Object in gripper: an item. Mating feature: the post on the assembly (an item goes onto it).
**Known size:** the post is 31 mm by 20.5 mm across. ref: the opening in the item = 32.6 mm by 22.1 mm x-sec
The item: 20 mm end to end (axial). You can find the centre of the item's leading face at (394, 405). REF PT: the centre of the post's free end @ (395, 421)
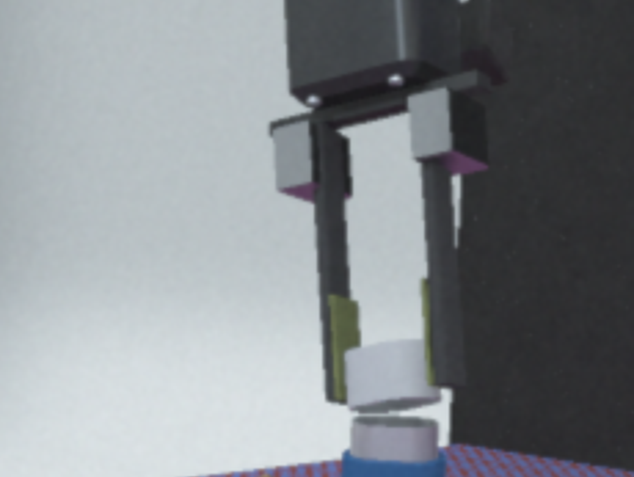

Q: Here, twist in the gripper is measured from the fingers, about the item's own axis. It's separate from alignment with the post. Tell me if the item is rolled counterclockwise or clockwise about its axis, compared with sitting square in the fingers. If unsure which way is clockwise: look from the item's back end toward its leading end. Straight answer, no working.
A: Clockwise
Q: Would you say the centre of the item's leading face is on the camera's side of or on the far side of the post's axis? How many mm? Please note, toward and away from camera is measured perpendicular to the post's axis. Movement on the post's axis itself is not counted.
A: Unclear from this view: probably between 8.0 mm to the camera's side and 12.0 mm to the far side. A closer look or another angle would help.
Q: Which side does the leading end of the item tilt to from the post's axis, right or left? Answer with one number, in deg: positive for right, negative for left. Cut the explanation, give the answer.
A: 6
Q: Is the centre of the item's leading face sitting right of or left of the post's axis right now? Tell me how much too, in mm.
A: 0.3 mm left
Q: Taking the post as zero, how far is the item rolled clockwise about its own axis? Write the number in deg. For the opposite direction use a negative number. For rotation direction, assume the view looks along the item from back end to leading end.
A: 40
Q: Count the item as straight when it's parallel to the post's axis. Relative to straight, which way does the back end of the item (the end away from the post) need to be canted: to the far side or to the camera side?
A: Camera side
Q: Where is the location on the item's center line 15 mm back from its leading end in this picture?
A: (392, 363)
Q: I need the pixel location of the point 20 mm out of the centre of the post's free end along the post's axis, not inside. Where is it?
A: (397, 364)
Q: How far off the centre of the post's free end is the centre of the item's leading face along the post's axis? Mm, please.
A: 6.0 mm
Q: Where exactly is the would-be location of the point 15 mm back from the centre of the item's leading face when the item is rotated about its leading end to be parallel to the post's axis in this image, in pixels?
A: (396, 363)
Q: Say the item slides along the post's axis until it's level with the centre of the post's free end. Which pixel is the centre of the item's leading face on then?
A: (394, 422)
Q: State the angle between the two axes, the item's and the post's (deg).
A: 20
